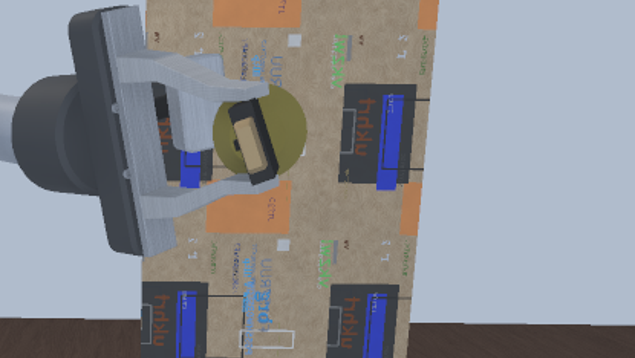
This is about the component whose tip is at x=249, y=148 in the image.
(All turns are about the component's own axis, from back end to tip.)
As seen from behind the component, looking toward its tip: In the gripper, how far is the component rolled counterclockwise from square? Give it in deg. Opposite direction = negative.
-11.3
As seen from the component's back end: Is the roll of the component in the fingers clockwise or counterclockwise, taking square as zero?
Clockwise
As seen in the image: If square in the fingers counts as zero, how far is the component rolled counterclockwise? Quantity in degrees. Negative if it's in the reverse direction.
11.3
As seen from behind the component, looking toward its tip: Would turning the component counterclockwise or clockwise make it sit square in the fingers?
Counterclockwise
